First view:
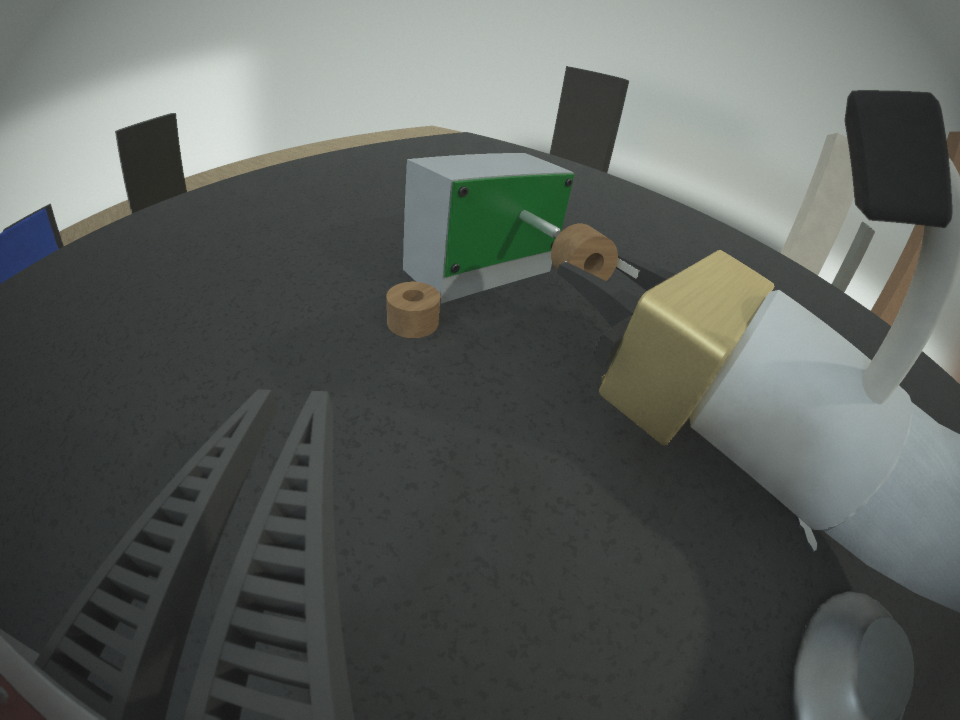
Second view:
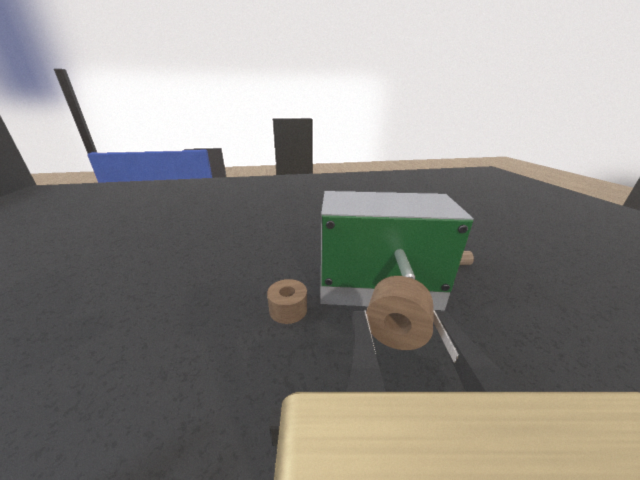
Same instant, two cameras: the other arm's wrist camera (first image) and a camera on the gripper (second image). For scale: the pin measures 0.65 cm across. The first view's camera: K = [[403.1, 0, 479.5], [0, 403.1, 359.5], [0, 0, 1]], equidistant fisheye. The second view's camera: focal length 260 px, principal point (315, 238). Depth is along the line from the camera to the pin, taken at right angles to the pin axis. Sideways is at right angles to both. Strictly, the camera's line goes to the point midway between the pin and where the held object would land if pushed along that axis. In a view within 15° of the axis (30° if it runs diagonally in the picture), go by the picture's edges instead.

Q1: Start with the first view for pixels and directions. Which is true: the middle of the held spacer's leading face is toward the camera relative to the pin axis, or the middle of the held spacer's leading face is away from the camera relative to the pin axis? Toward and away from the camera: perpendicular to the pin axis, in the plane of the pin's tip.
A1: Toward
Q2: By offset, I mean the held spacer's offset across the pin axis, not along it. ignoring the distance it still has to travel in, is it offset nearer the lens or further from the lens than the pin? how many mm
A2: nearer the lens, 9.1 mm
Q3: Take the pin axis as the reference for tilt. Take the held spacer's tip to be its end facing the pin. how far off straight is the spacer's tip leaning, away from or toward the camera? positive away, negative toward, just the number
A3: +18°
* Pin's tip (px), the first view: (557, 233)
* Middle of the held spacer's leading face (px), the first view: (575, 249)
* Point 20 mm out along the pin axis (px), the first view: (584, 249)
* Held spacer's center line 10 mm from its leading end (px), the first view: (585, 257)
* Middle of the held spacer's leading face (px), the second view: (401, 300)
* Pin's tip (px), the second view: (409, 279)
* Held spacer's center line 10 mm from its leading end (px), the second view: (399, 313)
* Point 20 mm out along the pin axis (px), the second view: (419, 303)
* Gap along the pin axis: 20.9 mm
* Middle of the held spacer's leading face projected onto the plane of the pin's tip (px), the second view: (393, 276)
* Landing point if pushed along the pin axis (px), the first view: (547, 232)
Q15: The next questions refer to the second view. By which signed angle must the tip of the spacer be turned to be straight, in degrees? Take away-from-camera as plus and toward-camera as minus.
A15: -12°
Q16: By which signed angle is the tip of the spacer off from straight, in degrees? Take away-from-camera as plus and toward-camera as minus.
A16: +12°
